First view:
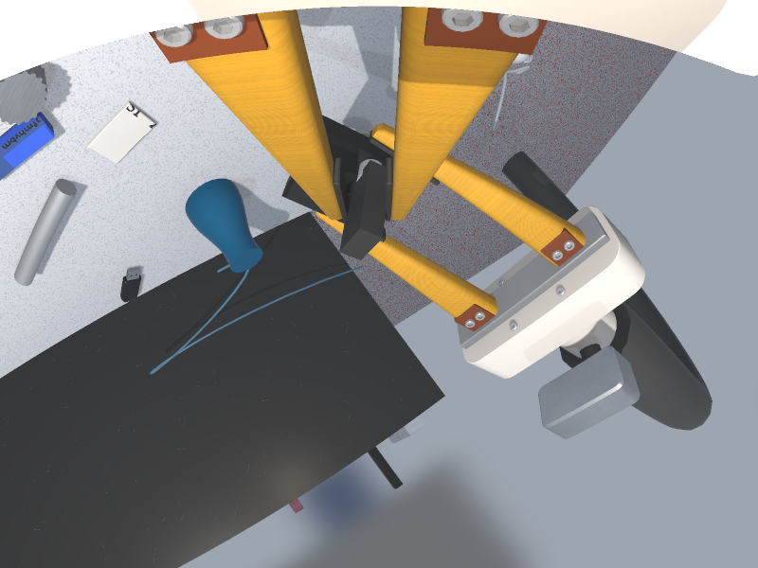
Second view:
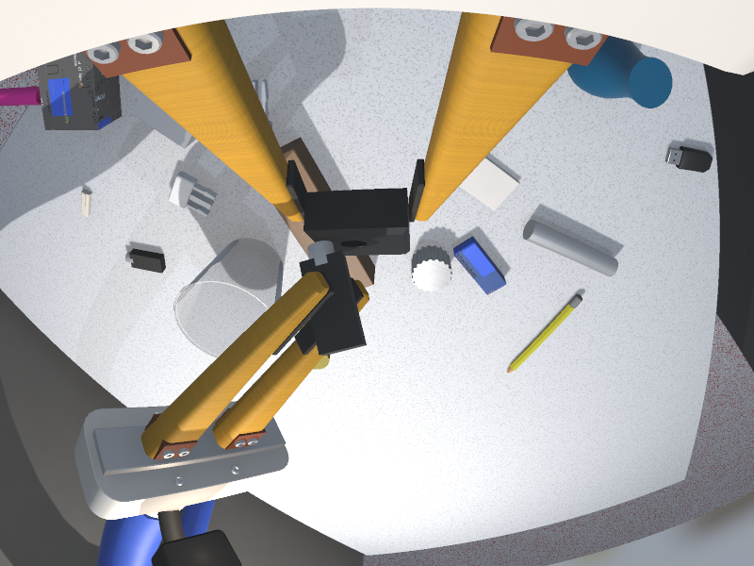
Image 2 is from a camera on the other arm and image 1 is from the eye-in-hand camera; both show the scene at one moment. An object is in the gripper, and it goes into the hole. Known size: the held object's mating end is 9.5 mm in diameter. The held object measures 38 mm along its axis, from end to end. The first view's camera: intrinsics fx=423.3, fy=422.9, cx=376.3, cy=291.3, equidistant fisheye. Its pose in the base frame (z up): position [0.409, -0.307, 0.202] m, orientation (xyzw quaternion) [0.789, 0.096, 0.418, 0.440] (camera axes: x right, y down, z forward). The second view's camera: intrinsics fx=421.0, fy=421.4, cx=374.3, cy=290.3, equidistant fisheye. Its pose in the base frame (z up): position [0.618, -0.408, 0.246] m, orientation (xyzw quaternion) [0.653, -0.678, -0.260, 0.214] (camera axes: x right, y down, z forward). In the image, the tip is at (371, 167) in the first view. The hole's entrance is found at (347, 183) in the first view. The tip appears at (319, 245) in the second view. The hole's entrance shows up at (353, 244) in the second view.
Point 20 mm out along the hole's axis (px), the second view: (353, 298)
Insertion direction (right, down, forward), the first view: [0.01, -0.71, 0.70]
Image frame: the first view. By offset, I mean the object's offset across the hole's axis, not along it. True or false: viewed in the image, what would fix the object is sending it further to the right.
False
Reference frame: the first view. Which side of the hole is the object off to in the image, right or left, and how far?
Right, 8.9 mm
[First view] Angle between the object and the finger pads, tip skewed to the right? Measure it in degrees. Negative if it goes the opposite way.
4.4
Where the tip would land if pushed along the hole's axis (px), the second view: (319, 242)
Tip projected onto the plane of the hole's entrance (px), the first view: (371, 166)
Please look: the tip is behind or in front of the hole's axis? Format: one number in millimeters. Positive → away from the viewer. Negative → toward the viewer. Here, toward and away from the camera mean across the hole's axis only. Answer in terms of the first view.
-8.8
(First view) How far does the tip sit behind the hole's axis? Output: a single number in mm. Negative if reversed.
-8.8
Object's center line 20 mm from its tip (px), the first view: (366, 204)
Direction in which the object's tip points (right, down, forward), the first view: [0.09, -0.85, 0.51]
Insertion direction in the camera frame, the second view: [0.00, -0.99, 0.13]
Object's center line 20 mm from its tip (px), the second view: (331, 298)
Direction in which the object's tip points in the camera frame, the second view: [-0.24, -0.95, 0.20]
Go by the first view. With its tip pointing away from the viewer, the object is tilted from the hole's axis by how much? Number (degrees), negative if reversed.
-14.1
